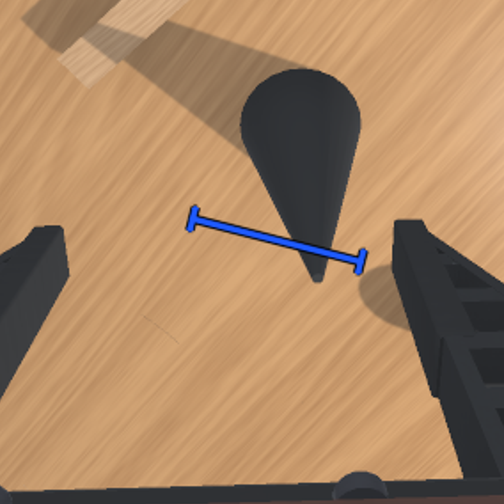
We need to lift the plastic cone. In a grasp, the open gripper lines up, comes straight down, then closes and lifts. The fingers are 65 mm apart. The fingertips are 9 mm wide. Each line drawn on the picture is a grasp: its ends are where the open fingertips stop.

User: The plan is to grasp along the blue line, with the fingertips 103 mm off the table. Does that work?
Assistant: Yes
